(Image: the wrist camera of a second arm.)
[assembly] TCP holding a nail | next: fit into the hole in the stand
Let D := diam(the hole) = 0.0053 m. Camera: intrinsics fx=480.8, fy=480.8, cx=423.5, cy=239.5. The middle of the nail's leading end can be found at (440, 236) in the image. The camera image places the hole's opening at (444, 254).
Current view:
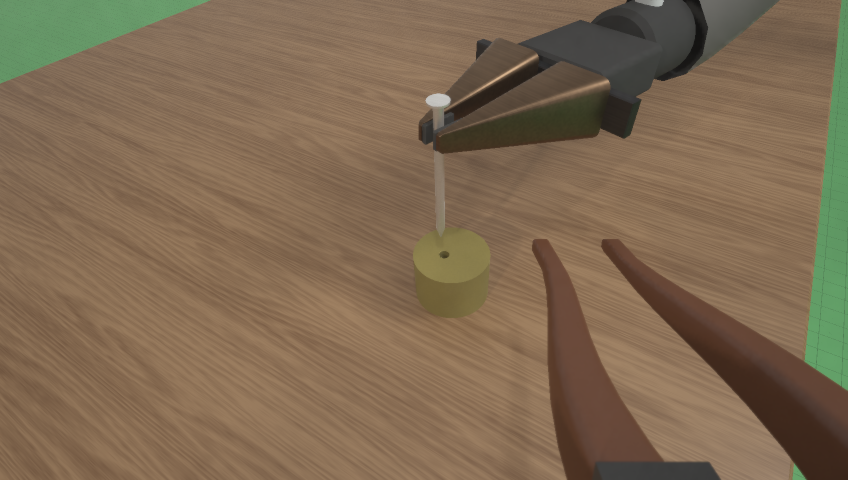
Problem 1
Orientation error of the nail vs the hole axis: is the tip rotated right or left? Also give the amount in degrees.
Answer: 0 degrees
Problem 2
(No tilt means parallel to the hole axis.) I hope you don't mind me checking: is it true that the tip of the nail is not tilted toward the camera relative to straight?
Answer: Yes
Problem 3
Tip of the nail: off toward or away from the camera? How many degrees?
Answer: Away, 2°
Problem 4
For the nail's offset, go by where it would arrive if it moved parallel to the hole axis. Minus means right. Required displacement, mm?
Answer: -1.5 mm
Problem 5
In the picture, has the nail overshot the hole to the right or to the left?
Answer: It has overshot to the left.
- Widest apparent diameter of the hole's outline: 10 px
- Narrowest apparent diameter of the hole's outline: 7 px
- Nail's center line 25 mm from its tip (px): (440, 199)
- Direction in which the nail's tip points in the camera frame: [0.04, 0.69, 0.73]
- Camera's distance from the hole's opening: 24.9 cm
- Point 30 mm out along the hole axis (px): (443, 210)
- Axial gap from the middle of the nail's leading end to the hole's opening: 0.0110 m
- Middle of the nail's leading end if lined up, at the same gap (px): (443, 239)
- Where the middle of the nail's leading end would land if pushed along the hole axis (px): (441, 251)
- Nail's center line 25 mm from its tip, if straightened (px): (439, 198)
